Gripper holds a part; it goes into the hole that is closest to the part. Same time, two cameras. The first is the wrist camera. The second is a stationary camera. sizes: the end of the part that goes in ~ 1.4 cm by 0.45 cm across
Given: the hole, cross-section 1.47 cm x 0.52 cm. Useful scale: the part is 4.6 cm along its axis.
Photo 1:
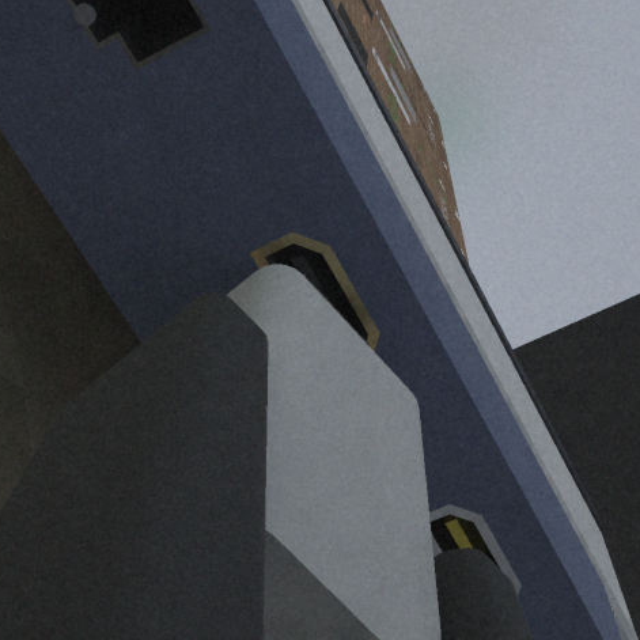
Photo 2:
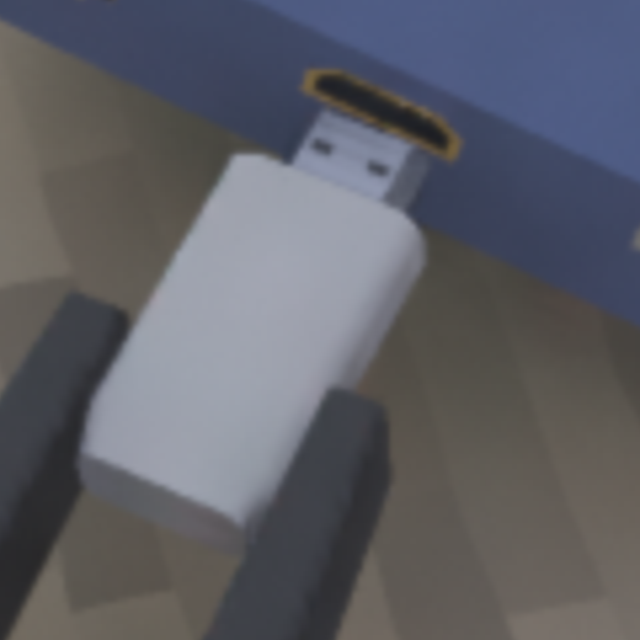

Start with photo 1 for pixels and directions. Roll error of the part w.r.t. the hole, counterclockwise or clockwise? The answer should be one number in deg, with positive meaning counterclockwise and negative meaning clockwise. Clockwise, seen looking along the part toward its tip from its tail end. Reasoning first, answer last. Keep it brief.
Across its tip, its midline runs from (272, 271) to (365, 371)
Matched to the hole, that would run from (286, 263) to (352, 379)
So it's rolled about 13° counterclockwise
So: +13
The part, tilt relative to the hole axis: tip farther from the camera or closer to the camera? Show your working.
Tip at (319, 322)
30 mm back along its center line: (305, 493)
If it were straight, that would be at (314, 509)
The difference has a component of 14.7 px closer to the camera
At about 11.31 px/mm, that's 14.7 / 11.31 = 1.3 mm
Its tail end leans asin(1.3 / 30) = 2° that way, so its tip points farther from the camera
So: Farther
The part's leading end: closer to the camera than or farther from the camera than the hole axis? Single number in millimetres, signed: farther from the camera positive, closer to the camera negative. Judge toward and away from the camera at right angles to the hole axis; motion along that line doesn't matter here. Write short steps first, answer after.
Photo 1: tip at (319, 322), hole at (322, 305)
Photo 2: tip at (369, 137), hole at (383, 109)
Let g be the gap along the axis, d the offset away from photo 1's camera, and s the offset to the right in photo 1
s ≈ -0.2 mm
In photo 1 it looks 1.7 mm out along the axis: 0.44 g + 0.9 d = 1.7
In photo 2 it looks 3.2 mm out along the axis: 0.88 g + 0.21 d - 0.43 s = 3.2
Solving: g = 3.5 mm, d = 0.2 mm
So: +0.2
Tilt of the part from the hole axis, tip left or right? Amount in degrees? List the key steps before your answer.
Tip at (319, 322)
30 mm back along its center line: (305, 493)
If it were straight, that would be at (314, 509)
The difference has a component of 9.0 px left
At about 13.66 px/mm, that's 9.0 / 13.66 = 0.7 mm
Its tail end leans asin(0.7 / 30) = 1° that way, so its tip points right
So: Right, 1°
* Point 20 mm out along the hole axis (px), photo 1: (319, 410)
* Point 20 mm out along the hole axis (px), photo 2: (304, 268)
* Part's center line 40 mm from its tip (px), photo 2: (189, 455)
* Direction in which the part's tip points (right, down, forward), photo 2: [0.51, -0.71, 0.49]
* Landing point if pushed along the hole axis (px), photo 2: (383, 110)
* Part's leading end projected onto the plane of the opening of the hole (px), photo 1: (320, 306)
